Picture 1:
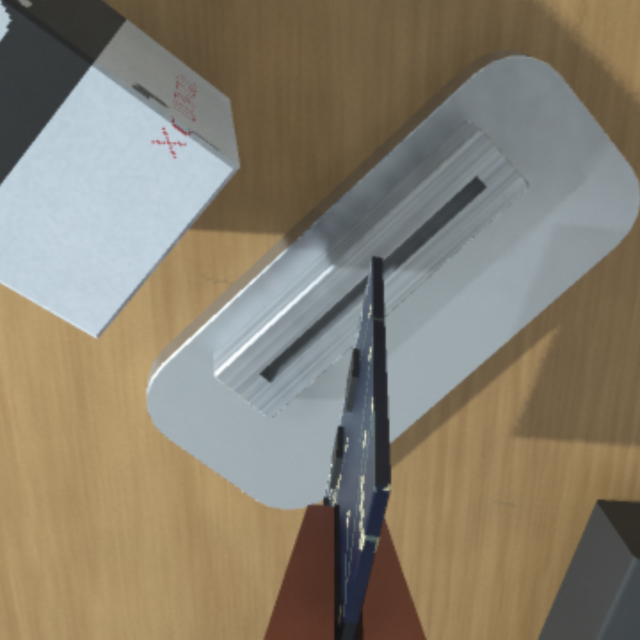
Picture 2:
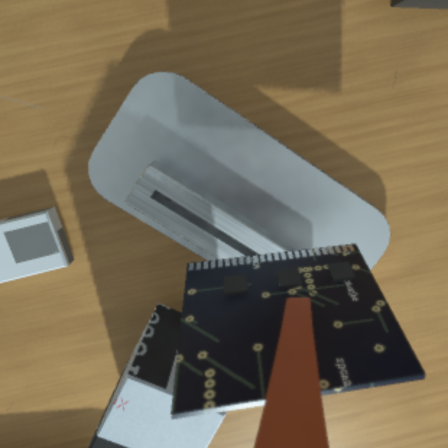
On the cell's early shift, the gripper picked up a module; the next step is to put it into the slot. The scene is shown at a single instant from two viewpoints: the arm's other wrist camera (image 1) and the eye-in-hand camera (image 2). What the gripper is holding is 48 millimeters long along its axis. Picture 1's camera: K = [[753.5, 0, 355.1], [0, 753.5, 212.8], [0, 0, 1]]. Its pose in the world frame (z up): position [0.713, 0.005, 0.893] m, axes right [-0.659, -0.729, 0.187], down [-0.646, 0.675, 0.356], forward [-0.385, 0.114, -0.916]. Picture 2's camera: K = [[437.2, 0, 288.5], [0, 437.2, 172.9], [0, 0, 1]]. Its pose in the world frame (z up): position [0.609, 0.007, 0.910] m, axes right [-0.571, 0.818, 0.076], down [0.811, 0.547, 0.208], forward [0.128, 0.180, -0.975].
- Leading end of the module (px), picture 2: (273, 254)
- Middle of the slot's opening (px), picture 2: (223, 237)
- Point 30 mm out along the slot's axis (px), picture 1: (417, 380)
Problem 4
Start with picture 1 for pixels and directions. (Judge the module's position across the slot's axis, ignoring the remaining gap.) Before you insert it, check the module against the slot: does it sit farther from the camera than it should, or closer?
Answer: Farther
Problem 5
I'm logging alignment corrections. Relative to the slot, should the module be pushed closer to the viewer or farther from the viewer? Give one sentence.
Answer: It should be pushed closer to the viewer.
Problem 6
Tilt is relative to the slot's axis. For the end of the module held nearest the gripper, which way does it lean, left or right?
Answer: left
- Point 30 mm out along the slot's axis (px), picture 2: (215, 280)
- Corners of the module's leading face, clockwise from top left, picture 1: (371, 258), (382, 260), (332, 501), (323, 500)
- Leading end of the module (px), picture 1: (350, 389)
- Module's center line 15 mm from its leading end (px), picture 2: (280, 287)
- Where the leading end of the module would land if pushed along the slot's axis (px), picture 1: (340, 356)
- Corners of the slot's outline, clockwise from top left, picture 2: (155, 189), (293, 274), (287, 282), (150, 197)
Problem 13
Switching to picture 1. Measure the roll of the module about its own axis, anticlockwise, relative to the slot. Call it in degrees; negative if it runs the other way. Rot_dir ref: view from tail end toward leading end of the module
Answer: 38
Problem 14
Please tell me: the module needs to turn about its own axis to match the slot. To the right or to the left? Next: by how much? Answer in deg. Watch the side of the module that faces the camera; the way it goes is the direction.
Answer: 38° right
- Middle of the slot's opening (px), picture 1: (371, 282)
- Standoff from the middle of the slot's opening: 10 mm
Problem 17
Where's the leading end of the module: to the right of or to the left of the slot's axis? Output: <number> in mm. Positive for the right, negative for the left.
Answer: -10
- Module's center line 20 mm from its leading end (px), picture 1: (347, 476)
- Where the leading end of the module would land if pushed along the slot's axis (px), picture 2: (272, 242)
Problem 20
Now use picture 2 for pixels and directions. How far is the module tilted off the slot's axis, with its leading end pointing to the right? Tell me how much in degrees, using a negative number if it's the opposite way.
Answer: -5
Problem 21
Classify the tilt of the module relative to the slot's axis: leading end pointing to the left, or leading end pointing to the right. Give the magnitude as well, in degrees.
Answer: 5° left
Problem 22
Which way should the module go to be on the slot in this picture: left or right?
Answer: left
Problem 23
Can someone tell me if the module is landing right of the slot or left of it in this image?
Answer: It's landing right of it.
